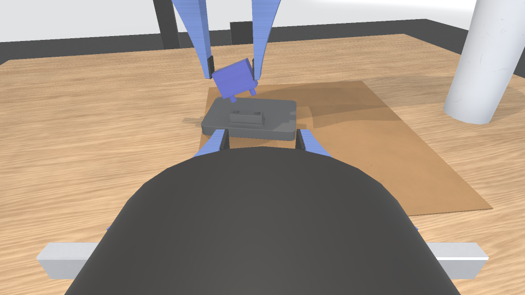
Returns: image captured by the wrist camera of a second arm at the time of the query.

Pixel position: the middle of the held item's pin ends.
(244, 98)
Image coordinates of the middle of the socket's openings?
(246, 112)
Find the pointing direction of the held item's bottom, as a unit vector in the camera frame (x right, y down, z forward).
[0.38, 0.81, 0.45]
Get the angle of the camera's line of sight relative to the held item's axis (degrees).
75
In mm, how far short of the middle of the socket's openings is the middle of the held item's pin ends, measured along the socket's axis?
17.0 mm
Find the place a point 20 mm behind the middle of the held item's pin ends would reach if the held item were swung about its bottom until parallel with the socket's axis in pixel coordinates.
(243, 80)
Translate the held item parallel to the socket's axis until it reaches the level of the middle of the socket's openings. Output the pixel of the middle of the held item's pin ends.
(244, 111)
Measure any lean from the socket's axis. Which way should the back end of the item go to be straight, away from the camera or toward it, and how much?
Toward the camera, 11 degrees.
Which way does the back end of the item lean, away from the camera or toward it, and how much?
Away from the camera, 11 degrees.
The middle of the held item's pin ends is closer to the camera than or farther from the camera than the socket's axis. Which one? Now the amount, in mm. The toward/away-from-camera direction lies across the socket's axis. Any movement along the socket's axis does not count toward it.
Can't tell exactly from this view: somewhere between 5.0 mm closer and 5.0 mm farther. A closer look or another angle would help.
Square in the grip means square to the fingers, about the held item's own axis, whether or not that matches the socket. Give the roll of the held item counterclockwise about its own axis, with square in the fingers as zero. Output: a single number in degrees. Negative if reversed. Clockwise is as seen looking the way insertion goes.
-1
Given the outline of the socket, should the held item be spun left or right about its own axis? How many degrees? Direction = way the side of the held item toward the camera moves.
0 degrees
